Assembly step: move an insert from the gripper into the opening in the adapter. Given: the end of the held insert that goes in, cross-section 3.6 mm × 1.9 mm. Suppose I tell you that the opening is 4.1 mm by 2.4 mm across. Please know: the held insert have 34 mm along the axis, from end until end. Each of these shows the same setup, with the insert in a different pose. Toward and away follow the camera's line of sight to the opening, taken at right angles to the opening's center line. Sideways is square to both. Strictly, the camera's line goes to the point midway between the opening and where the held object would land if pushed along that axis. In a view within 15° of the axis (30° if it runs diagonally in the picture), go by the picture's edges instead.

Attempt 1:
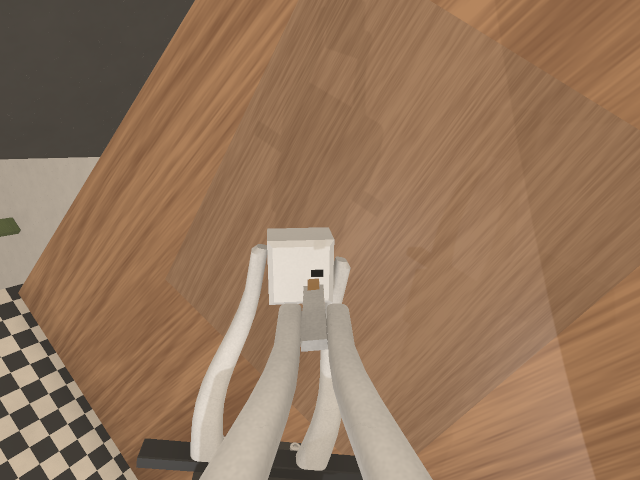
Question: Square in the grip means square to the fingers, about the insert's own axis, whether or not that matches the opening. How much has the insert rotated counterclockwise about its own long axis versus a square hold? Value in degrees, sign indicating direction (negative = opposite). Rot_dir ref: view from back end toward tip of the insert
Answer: 6

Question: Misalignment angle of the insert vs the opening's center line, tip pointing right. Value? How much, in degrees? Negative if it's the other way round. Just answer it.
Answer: 6

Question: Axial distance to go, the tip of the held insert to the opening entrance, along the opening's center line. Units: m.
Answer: 0.0122 m

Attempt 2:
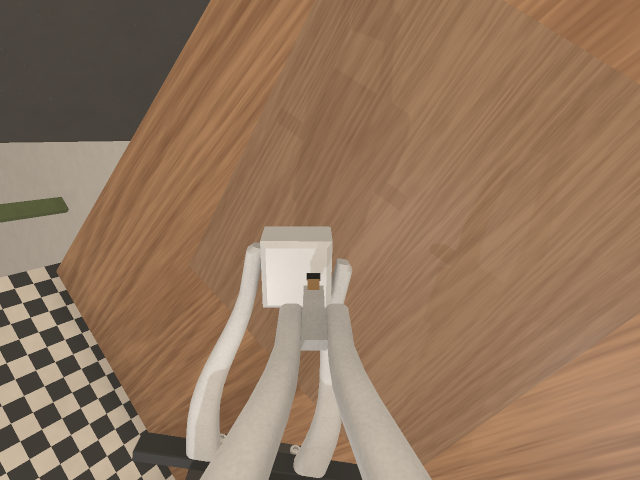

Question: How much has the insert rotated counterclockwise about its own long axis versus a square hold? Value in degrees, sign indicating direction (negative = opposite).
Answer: 0

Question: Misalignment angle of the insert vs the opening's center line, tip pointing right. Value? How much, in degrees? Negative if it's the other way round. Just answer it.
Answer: 0

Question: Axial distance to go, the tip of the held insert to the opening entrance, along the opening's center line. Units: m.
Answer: 0.0032 m

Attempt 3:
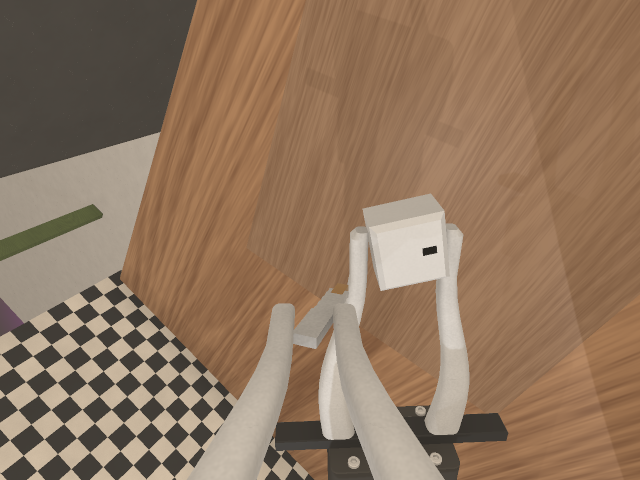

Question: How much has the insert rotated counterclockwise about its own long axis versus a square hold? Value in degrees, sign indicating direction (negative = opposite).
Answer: -2

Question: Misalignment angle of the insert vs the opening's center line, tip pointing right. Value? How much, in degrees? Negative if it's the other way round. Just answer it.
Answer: 17

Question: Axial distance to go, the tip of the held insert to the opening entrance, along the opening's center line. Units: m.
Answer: 0.0028 m

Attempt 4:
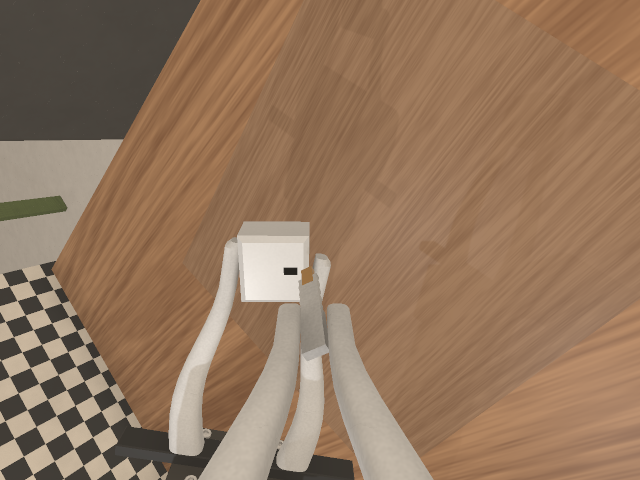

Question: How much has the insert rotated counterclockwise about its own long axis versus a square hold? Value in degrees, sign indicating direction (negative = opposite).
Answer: 27

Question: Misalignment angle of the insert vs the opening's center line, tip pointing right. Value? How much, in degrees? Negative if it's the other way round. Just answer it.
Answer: -5

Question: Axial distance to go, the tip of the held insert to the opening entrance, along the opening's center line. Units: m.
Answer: 0.0049 m
